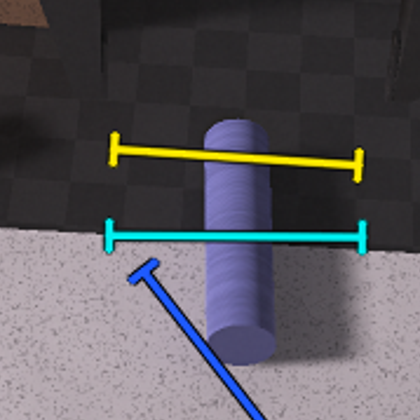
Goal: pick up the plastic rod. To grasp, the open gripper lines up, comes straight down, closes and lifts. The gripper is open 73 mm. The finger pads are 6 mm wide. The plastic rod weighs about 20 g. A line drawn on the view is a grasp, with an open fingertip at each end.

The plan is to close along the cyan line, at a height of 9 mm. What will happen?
It's held firmly, and lifts cleanly.
